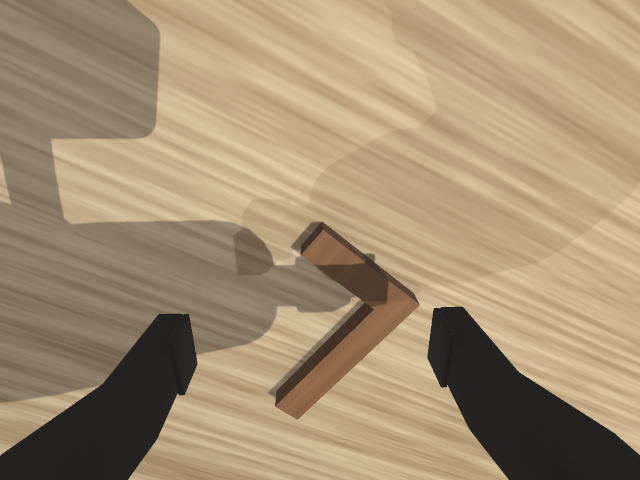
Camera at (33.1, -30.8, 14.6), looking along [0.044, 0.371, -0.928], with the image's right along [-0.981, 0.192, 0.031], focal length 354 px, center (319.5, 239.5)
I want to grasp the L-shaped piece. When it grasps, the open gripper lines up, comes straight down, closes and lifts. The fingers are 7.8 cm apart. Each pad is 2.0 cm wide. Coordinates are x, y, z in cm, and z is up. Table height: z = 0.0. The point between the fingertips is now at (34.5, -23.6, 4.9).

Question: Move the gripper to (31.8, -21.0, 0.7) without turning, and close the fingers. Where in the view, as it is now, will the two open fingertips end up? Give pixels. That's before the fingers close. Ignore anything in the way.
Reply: (294, 317) and (462, 313)

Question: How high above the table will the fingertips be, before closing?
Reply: 0.7 cm

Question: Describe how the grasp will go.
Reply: It's held firmly, and lifts cleanly.
